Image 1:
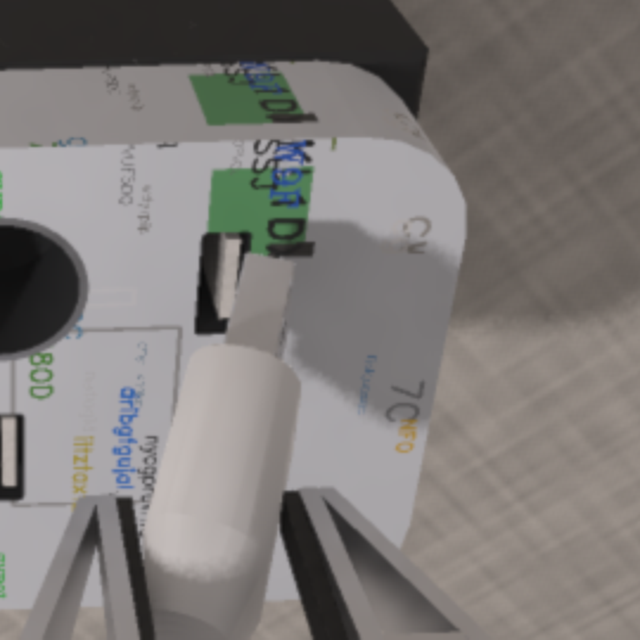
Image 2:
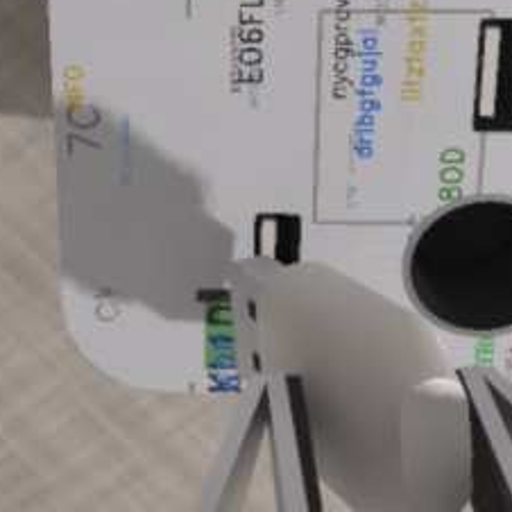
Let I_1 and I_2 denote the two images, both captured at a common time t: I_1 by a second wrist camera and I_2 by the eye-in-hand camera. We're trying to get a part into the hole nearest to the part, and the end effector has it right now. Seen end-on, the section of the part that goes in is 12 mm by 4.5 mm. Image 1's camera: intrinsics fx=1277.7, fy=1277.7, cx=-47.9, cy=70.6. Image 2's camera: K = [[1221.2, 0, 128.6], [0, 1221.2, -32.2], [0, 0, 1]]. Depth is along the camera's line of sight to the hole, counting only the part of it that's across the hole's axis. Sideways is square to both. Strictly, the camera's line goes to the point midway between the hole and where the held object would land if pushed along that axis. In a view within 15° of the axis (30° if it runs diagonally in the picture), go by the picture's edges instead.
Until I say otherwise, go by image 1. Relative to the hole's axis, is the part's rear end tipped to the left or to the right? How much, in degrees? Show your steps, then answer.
Tip at (267, 296)
30 mm back along its center line: (198, 593)
If it were straight, that would be at (365, 550)
The difference has a component of 174.2 px to the left
At about 13.36 px/mm, that's 174.2 / 13.36 = 13.0 mm
Its rear end leans asin(13.0 / 30) = 26° that way, so its tip points to the right
Answer: 26° left

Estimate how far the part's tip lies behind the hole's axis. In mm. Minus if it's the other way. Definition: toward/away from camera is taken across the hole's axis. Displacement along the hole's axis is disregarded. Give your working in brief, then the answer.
Image 1: tip at (267, 296), hole at (222, 284)
Image 2: tip at (251, 313), hole at (276, 265)
Let g be the gap along the axis, d the offset away from image 1's camera, and s the offset to the right in image 1
s ≈ 3.6 mm
In image 1 it looks 2.2 mm out along the axis: 0.63 g + 0.78 d - 0.02 s = 2.2
In image 2 it looks 4.6 mm out along the axis: 0.53 g - 0.82 d + 0.2 s = 4.6
Solving: g = 5.3 mm, d = -1.3 mm
Answer: -1.3

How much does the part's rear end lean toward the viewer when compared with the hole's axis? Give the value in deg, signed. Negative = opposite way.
-7
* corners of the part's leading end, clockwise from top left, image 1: (246, 250), (296, 260), (286, 340), (239, 330)
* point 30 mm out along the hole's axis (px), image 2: (299, 461)
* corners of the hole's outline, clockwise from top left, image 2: (254, 213), (301, 213), (298, 315), (253, 314)
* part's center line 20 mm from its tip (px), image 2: (345, 383)
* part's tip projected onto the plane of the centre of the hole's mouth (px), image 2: (249, 284)
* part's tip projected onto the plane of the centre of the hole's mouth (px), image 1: (254, 262)
